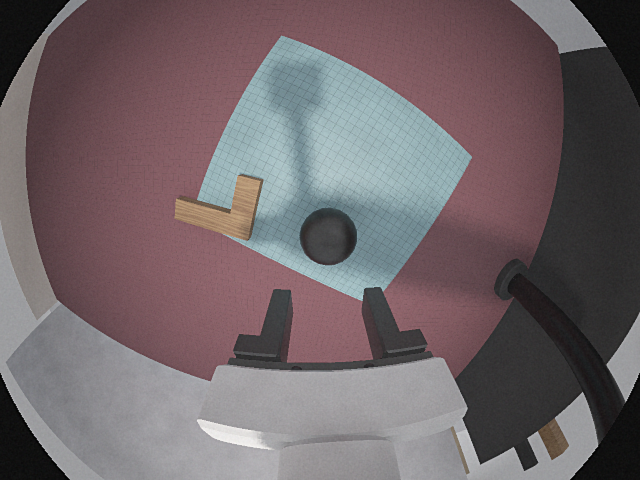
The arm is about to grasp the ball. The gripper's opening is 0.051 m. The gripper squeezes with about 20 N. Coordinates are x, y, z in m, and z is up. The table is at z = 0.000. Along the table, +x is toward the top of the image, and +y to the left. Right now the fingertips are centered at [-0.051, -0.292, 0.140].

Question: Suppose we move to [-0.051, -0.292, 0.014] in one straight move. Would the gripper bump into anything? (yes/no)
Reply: yes

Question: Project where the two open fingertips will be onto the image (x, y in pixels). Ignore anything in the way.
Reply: [302, 237] and [343, 237]
